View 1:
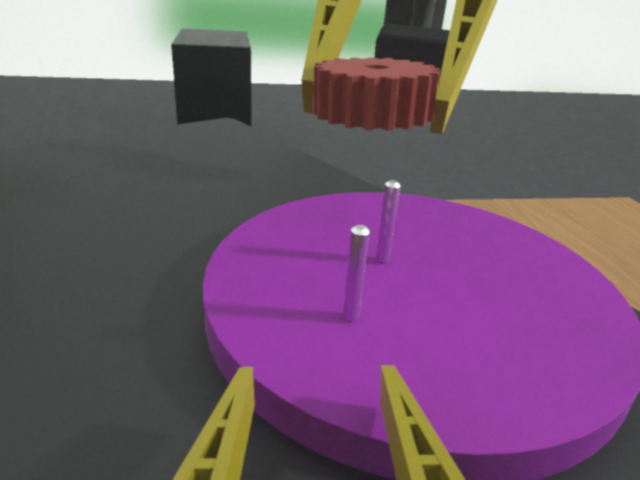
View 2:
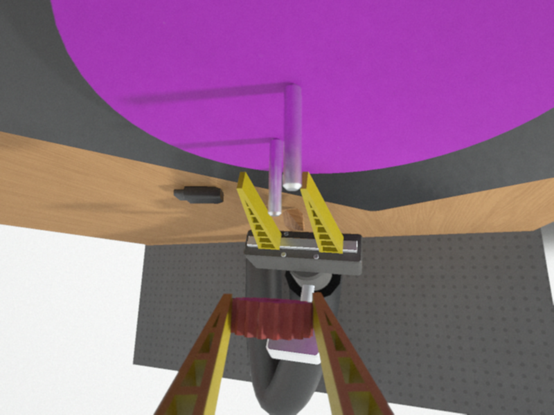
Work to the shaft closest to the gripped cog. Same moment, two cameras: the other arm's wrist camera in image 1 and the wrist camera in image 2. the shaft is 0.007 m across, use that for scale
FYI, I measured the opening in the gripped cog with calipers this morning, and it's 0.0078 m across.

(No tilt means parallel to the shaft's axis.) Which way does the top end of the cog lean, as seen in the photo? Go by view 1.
Left

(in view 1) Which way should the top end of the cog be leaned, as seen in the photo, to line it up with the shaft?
Right

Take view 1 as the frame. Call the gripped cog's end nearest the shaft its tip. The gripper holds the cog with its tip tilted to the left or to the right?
The tip is tilted to the right.
